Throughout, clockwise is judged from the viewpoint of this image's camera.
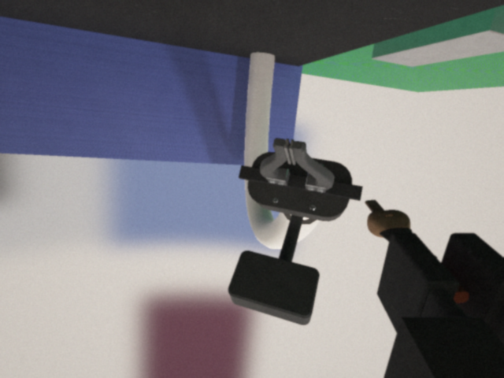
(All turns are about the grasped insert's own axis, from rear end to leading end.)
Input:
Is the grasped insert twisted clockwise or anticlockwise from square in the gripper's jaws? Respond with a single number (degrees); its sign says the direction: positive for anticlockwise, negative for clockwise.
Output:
+8
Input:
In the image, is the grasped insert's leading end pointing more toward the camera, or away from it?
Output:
Away
